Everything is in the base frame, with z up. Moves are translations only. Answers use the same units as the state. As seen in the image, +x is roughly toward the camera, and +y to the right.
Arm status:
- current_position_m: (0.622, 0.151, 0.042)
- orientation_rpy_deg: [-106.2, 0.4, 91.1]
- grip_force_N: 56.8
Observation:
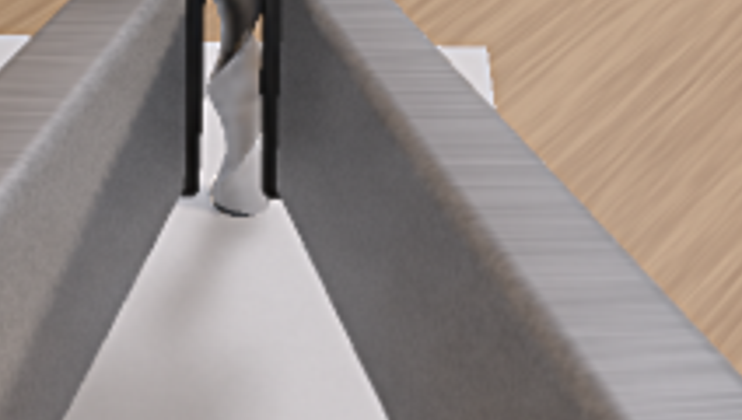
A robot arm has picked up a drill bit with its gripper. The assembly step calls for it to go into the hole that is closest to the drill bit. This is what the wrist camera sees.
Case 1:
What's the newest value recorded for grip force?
56.8 N
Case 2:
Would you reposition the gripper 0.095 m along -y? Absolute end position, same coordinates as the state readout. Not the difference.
(0.622, 0.056, 0.042)
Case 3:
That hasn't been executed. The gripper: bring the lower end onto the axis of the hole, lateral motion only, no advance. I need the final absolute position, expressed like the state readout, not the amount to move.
(0.619, 0.151, 0.042)
